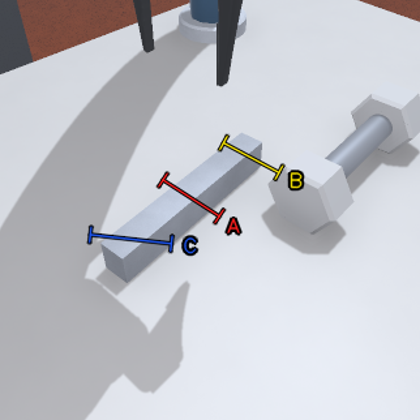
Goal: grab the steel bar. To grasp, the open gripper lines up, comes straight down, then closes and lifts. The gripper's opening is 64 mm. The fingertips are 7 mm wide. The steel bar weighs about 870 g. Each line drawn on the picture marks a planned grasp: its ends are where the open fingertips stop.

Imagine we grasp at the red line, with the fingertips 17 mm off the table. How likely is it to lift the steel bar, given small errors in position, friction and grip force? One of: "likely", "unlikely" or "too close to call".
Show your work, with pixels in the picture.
Open fingertips: (163, 180) and (219, 216)
Way in: clear.
The fingers overlap it by 11 mm from their tips.
Width at the pads: 23 mm
Once gripped, the pads press on it head-on.
Weight: about 870 g
Center of mass: (190, 200), 0 mm horizontally from the middle of where it's gripped
The pads can hold that.
Answer: likely
